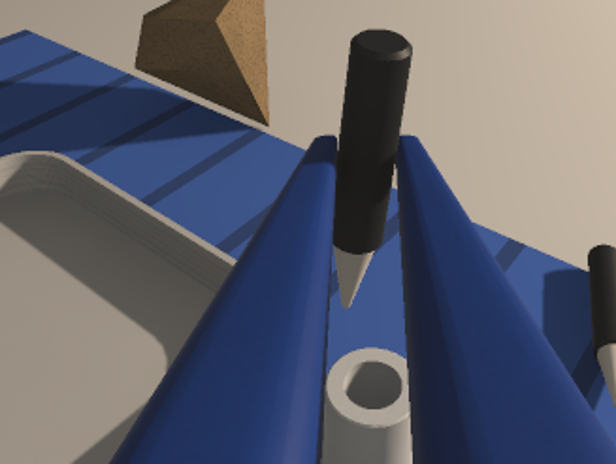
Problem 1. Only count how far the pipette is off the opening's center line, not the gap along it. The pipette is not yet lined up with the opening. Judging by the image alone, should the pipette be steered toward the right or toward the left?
Toward the right
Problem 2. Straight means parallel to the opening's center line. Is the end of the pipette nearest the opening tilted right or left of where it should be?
left
